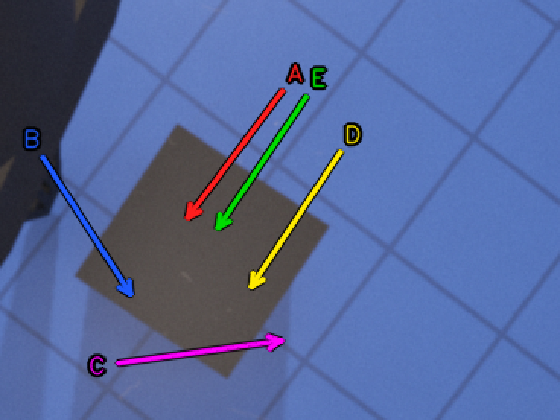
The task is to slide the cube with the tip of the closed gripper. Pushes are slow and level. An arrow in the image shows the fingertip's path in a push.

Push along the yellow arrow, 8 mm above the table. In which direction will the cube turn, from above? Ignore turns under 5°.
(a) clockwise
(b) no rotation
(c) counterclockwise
a

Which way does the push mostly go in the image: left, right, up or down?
down

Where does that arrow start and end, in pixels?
From [340, 151] to [251, 286]
